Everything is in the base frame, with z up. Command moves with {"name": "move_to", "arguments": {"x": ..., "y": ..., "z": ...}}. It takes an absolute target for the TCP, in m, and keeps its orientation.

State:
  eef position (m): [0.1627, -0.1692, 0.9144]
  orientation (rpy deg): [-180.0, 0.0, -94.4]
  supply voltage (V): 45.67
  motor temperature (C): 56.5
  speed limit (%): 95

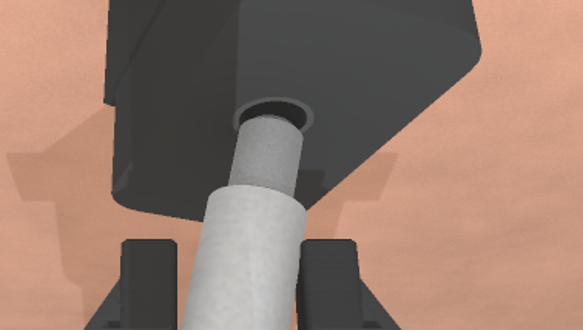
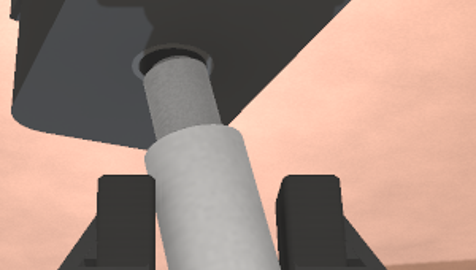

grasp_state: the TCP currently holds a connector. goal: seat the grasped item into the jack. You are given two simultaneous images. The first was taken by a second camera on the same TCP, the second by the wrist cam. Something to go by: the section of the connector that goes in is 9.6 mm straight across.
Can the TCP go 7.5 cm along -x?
{"name": "move_to", "arguments": {"x": 0.0877, "y": -0.1692, "z": 0.9144}}
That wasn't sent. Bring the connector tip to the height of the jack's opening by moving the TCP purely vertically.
{"name": "move_to", "arguments": {"x": 0.1627, "y": -0.1692, "z": 0.9136}}
